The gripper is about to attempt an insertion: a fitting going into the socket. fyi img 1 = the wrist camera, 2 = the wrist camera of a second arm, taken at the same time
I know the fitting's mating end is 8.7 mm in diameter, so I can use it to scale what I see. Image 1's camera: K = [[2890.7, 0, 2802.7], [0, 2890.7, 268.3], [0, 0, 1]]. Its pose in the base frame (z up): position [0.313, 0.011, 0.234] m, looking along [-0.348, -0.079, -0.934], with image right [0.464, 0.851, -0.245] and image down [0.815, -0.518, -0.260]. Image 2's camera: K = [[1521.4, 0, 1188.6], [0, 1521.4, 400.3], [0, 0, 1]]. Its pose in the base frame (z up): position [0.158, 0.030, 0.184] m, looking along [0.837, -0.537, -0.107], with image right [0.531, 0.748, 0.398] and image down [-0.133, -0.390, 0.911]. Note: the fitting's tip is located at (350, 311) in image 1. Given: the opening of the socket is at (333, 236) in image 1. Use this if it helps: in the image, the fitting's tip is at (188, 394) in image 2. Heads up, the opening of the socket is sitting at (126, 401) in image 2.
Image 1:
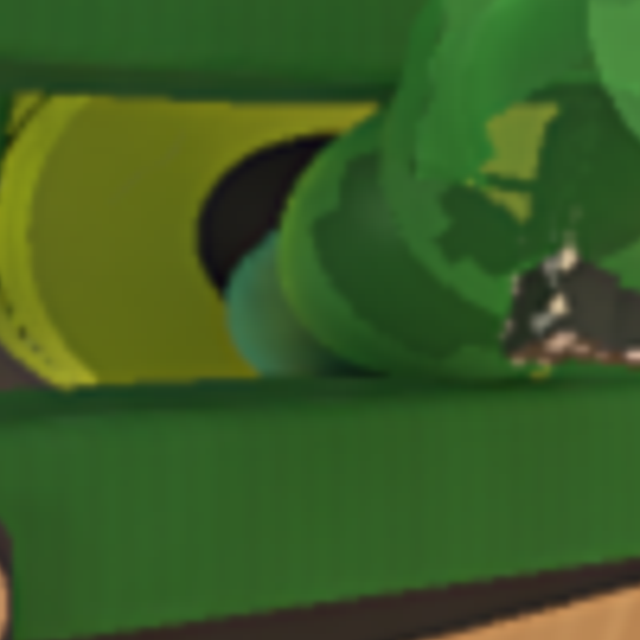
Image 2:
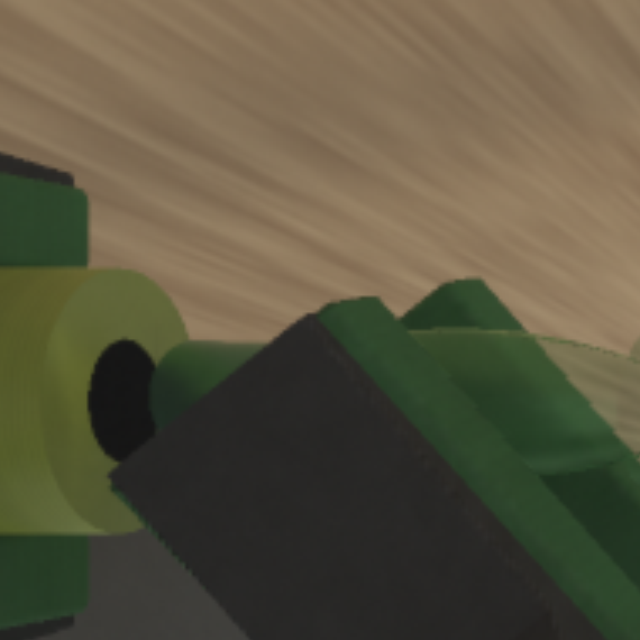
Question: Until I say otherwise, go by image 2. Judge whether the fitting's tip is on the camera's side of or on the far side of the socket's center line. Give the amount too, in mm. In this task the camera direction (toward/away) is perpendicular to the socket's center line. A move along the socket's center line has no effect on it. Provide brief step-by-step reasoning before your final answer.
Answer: Tip at (188, 394), socket at (126, 401)
Gap along the axis ≈ 2.9 mm
Pushed straight in, it lands at (150, 394)
Its miss has a component of 24.3 px away from the camera
Scale that way ≈ 7.48 px/mm
Offset = 24.3 / 7.48 = 3.2 mm
Answer: Far side, 3.2 mm
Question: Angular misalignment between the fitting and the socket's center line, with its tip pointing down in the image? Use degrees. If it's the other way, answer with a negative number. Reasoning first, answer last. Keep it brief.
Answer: Tip at (188, 394)
30 mm back along its center line: (548, 406)
If it were straight, that would be at (576, 395)
The difference has a component of 10.3 px down in the image
At about 12.48 px/mm, that's 10.3 / 12.48 = 0.8 mm
Its tail end leans asin(0.8 / 30) = 2° that way, so its tip points up in the image
Answer: -2
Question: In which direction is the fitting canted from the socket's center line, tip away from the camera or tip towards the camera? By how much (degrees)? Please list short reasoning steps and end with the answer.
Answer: If it were straight, the fitting would be seen about 62° from end-on
It's seen about 52° from end-on
Its tail end leans 62 - 52 = 10° towards the camera, so its tip points away from the camera
Answer: Away, 10 degrees
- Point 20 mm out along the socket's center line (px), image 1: (447, 251)
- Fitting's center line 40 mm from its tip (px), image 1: (608, 161)
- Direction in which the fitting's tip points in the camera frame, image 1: [-0.77, 0.15, 0.62]
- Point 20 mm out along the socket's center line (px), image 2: (395, 402)
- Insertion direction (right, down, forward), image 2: [-1.00, 0.00, -0.10]
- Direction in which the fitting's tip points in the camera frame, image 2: [-1.00, -0.03, 0.09]
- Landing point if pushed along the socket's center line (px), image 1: (335, 308)
